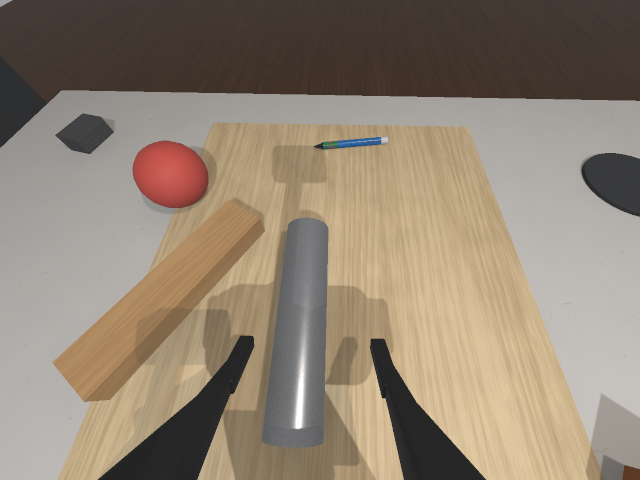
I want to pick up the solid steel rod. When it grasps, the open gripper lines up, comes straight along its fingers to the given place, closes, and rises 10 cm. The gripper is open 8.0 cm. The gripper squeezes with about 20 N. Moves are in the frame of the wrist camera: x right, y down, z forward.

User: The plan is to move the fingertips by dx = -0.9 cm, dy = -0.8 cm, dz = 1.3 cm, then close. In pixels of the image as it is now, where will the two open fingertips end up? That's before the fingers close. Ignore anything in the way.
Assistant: (247, 323) and (354, 326)

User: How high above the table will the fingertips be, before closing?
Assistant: 3.2 cm

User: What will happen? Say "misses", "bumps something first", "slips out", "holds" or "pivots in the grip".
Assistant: slips out

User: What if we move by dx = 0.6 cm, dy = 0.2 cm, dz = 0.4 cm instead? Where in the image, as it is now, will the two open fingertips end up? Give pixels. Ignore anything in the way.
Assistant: (264, 341) and (378, 343)
